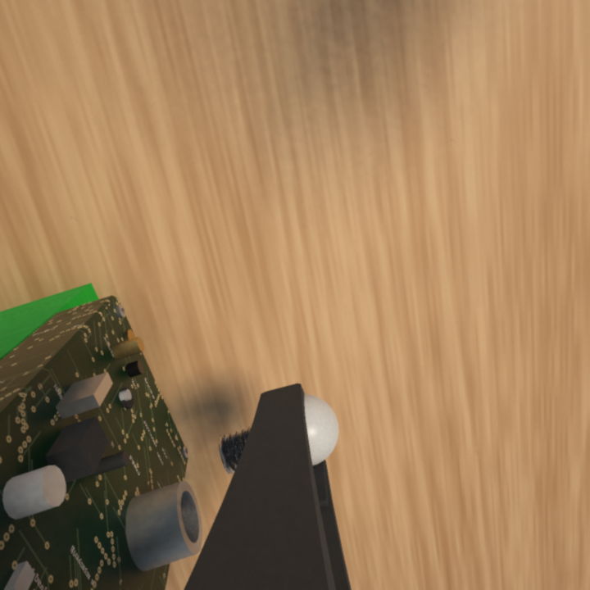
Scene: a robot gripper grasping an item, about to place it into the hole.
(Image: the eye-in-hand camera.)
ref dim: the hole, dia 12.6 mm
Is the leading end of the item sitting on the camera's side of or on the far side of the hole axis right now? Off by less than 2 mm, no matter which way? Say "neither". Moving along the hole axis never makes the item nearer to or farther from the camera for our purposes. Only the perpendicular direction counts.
Far side

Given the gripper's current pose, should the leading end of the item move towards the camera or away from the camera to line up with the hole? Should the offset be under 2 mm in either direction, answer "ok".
Towards

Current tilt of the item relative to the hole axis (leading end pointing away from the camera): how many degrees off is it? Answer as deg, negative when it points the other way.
0

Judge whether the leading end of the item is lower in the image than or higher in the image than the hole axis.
Higher

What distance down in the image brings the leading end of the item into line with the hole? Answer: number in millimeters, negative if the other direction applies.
12

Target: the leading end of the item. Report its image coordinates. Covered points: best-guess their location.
(224,455)

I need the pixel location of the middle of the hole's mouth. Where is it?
(190,516)

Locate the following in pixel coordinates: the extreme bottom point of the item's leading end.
(229,474)

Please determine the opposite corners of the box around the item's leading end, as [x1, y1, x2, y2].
[218, 436, 230, 474]

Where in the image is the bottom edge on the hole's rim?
(195,542)

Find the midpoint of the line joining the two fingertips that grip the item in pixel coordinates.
(294,425)

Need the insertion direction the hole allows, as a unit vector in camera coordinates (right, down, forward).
[-0.95, 0.31, -0.03]

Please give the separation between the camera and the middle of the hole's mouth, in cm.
13.0 cm

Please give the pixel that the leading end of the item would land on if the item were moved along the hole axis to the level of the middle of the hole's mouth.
(198,464)
